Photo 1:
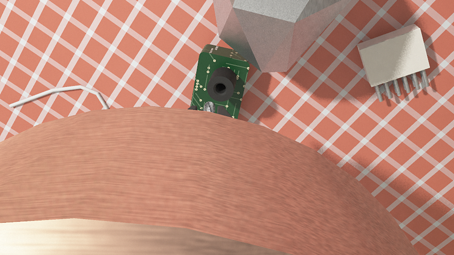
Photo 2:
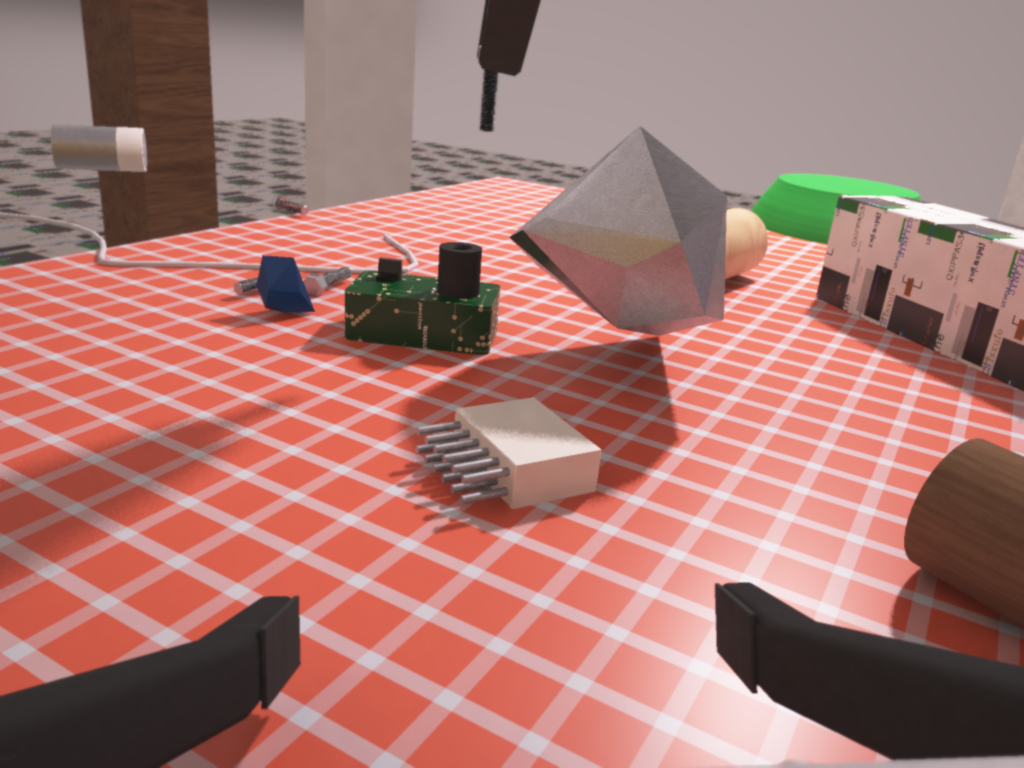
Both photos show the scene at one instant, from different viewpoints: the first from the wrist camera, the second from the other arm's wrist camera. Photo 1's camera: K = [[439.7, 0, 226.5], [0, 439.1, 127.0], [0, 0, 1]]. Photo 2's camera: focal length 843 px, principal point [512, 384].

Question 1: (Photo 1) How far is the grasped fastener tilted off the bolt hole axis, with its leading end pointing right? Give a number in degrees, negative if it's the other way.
-6
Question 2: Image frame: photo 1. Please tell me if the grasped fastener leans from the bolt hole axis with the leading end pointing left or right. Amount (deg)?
6° left
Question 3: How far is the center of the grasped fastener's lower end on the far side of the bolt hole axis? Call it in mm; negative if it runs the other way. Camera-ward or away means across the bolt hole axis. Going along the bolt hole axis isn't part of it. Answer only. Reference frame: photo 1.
-5.6
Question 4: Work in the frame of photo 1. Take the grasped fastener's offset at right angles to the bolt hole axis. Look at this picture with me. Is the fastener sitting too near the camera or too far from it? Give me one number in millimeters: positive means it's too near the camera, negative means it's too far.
+5.6 mm
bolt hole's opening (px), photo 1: [220, 89]
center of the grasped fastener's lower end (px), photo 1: [209, 106]
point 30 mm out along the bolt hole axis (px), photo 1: [212, 111]
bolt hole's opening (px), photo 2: [460, 247]
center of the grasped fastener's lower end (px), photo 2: [486, 130]
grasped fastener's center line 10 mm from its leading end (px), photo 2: [489, 97]
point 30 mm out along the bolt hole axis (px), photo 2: [466, 153]
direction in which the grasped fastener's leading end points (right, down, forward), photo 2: [-0.09, 0.88, 0.48]
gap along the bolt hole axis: 37.5 mm
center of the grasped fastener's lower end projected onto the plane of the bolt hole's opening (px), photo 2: [478, 248]
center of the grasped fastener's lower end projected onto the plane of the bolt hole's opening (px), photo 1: [220, 78]
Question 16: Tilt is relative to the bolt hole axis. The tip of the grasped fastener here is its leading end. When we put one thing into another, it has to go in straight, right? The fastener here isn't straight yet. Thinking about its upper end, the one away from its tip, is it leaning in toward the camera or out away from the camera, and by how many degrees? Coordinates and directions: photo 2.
In toward the camera, 6 degrees.
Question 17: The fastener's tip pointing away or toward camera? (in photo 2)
away
